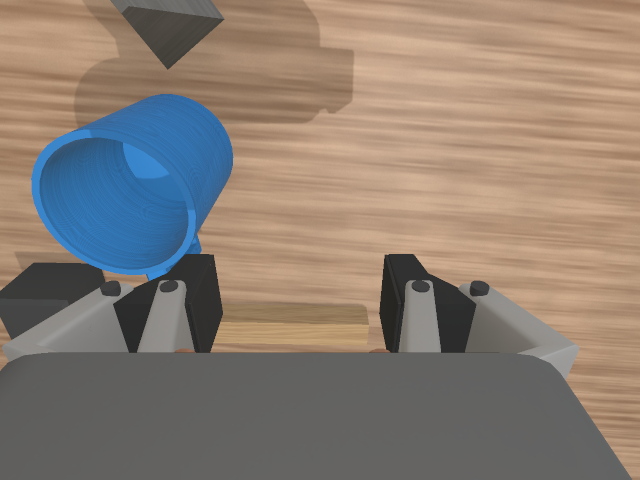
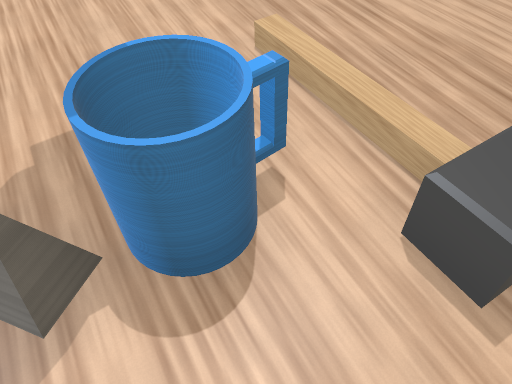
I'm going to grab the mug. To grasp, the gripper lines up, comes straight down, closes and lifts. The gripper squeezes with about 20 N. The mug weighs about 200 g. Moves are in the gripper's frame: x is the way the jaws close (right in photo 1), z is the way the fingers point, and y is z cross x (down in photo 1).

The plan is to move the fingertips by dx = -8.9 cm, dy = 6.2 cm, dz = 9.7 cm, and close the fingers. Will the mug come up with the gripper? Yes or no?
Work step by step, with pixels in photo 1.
Open fingertips: [123, 272] and [208, 272]
Their height above the table: 5.6 cm
Way in: clear.
The fingers overlap it by 2.2 cm from their tips.
Width at the pads: 1.2 cm
Once gripped, the pads press on it head-on.
Weight: about 200 g
Center of mass: [159, 182], 5.2 cm horizontally from the middle of where it's gripped
The pads can hold that.
Answer: Yes

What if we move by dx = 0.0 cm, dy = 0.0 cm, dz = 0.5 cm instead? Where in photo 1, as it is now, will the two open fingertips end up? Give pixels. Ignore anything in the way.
[222, 276] and [379, 276]

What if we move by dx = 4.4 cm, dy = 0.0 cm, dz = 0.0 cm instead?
[356, 285] and [519, 285]

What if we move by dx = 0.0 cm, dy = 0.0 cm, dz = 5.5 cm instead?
[247, 211] and [364, 211]

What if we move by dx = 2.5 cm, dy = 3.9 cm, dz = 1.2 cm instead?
[301, 347] and [433, 347]
